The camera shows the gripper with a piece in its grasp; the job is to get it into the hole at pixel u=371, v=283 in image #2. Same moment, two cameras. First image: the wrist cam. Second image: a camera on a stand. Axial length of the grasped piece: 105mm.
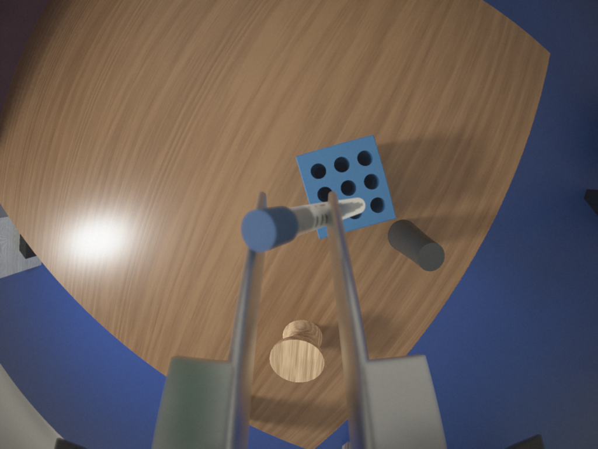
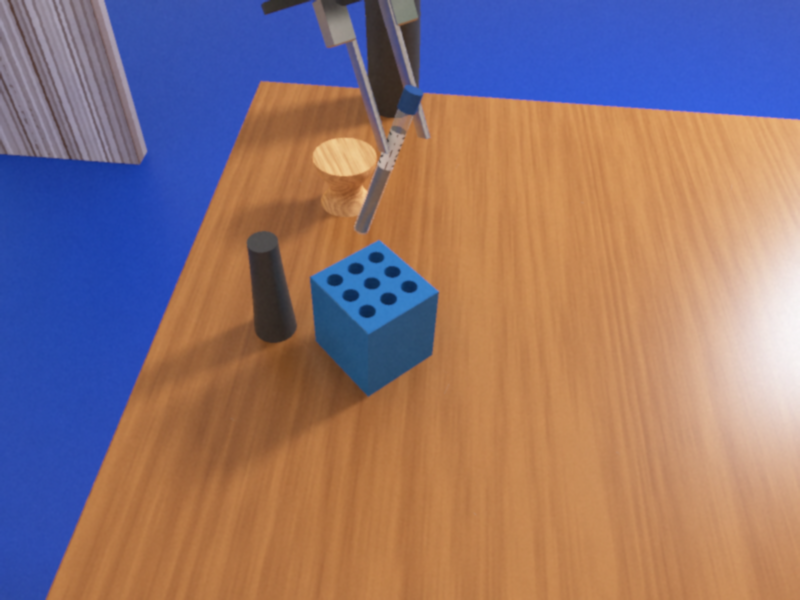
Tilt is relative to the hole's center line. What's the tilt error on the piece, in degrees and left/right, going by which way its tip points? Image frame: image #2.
18° left
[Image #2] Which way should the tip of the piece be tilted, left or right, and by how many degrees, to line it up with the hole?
Right, 18 degrees
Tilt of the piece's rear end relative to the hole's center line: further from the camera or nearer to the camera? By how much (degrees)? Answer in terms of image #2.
further, 8 degrees
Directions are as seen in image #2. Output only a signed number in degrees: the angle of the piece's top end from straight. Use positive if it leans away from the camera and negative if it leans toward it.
8
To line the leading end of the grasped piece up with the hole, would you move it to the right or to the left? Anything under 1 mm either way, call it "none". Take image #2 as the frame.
right
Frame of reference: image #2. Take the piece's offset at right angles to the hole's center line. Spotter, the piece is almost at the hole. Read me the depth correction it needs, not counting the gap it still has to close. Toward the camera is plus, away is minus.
+8.4 mm
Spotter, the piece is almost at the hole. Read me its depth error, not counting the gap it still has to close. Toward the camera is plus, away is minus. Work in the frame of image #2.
-8.4 mm
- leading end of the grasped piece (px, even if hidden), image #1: (358, 205)
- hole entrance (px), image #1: (348, 188)
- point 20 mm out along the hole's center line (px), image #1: (349, 188)
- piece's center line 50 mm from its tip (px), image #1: (329, 212)
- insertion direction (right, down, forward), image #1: [0.13, -0.14, 0.98]
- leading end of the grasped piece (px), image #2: (360, 230)
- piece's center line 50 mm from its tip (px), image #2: (384, 168)
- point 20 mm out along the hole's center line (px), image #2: (371, 263)
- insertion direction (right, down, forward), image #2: [-0.03, 0.67, 0.74]
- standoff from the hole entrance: 43.5 mm
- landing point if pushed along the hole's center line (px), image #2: (361, 275)
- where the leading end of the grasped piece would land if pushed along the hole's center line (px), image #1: (353, 201)
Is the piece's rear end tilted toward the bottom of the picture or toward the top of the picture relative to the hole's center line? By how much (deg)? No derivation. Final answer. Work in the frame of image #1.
0 degrees
